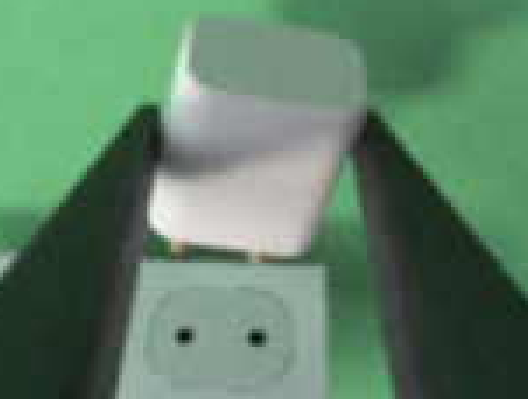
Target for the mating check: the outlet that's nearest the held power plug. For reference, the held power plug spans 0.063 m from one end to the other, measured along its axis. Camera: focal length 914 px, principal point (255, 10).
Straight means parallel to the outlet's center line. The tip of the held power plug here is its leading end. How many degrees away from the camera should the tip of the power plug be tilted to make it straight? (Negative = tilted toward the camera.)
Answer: -1.6°
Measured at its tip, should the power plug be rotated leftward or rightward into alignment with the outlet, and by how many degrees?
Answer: Rightward, 12.4°
